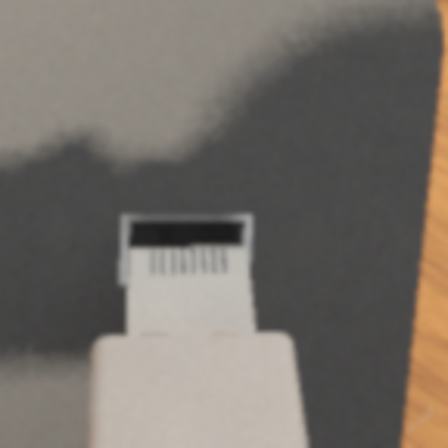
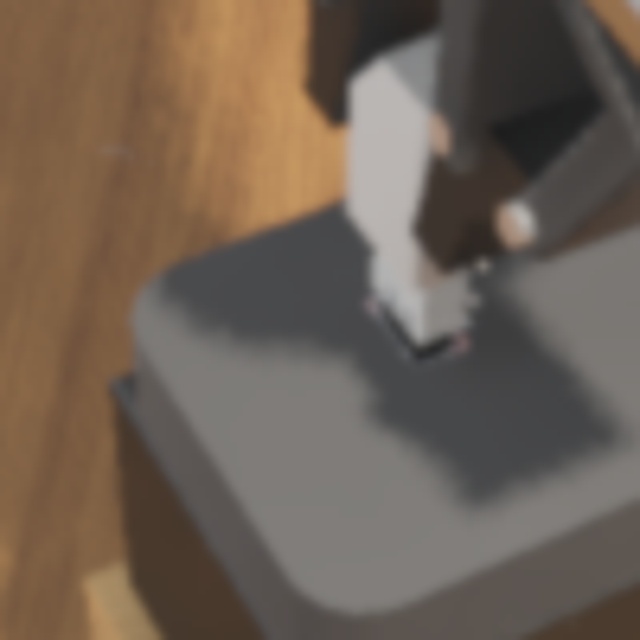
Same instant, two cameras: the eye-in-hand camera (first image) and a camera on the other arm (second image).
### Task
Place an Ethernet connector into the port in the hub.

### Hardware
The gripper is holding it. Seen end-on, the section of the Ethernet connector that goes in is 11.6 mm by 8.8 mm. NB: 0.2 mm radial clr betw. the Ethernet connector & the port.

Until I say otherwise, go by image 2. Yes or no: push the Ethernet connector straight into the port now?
No. Roll the Ethernet connector 2° clockwise, as seen from its rear end. Then slide it straight in.
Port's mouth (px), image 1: (185, 249)
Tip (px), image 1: (187, 274)
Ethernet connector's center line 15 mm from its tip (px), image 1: (192, 393)
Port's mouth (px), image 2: (417, 323)
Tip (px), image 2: (418, 306)
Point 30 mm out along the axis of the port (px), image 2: (426, 170)
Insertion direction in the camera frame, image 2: [-0.03, 0.64, 0.77]
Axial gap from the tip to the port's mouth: 3.6 mm
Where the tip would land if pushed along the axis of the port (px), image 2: (417, 323)
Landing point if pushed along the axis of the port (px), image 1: (185, 249)
